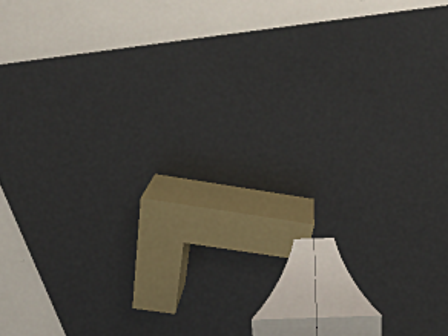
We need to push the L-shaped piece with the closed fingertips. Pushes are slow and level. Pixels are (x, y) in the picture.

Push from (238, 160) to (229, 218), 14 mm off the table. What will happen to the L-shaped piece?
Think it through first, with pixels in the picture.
In the picture, it goes mostly down.
The center of mass is at (205, 233).
The push's line passes right of the center of mass.
Pushing down, right of the center of mass, turns it clockwise.
Answer: It slides, and turns clockwise by about 5° (seen from above).
